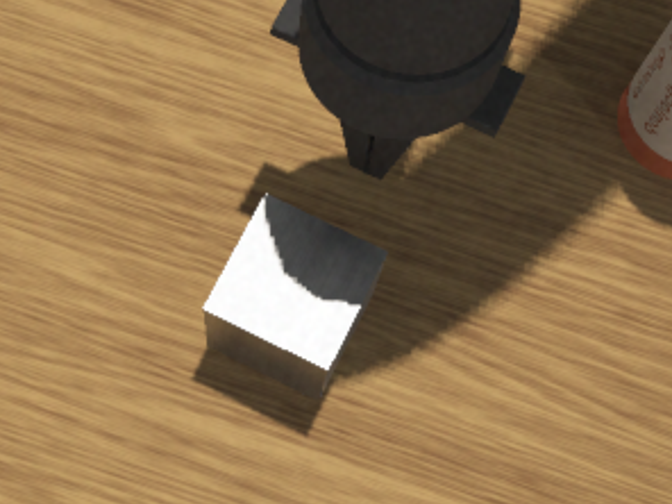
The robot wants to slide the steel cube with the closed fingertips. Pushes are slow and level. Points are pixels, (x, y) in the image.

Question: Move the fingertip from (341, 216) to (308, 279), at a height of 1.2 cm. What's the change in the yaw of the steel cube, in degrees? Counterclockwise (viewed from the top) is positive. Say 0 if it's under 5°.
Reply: 0
